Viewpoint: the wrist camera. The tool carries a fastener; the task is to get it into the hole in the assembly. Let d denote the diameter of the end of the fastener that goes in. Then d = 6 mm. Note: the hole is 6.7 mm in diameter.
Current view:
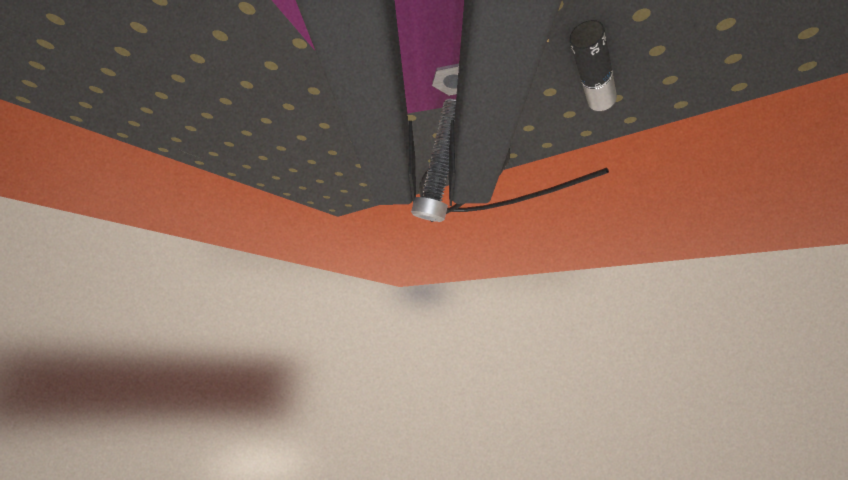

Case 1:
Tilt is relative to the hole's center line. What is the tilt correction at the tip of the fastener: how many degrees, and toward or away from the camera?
10° away from the camera
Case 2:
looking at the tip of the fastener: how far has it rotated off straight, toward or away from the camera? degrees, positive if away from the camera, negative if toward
-10°
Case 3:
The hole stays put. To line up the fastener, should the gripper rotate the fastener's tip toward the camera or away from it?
Rotate the tip 10° away from the camera.
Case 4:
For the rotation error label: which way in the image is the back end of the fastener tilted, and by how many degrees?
Left, 11°
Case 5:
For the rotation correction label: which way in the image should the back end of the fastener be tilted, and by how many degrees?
Right, 11°
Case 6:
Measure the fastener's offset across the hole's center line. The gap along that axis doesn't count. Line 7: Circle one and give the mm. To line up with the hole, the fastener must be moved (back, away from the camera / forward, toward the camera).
Back, away from the camera, 7.0 mm
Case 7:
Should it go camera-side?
No.
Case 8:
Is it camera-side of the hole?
Yes.
